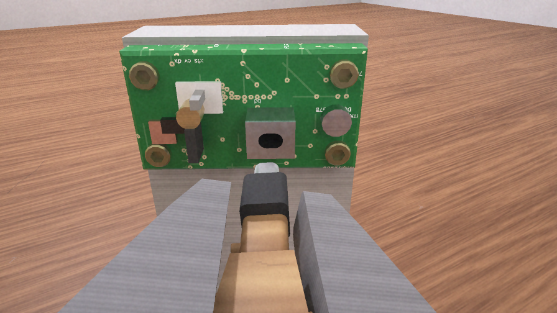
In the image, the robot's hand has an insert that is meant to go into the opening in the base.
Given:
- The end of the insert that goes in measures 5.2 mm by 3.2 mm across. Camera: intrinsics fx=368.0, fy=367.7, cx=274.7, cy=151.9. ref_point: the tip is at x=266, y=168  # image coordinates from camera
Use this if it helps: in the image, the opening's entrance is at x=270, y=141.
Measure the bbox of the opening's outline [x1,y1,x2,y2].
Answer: [258, 133, 282, 148]

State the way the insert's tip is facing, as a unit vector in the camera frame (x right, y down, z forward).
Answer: [-0.01, -0.47, 0.88]

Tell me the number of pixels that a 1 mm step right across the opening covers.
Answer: 4.3

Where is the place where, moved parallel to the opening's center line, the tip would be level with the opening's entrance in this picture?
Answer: x=267, y=149

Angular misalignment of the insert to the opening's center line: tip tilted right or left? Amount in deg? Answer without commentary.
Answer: 0.0°

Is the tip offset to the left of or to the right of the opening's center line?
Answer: left

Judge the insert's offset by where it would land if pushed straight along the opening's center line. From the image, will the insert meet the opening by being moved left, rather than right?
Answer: No

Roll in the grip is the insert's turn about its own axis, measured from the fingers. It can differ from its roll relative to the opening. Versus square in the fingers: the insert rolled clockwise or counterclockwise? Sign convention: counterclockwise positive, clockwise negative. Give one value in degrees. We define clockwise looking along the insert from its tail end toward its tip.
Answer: 13.2

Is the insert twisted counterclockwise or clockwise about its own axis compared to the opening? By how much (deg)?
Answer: 3.2° counterclockwise

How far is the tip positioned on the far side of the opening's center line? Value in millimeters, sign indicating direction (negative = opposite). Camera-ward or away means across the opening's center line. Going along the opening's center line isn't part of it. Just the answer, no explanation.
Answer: 2.2

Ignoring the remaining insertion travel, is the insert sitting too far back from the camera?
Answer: Yes.

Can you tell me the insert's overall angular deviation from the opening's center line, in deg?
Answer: 0.3
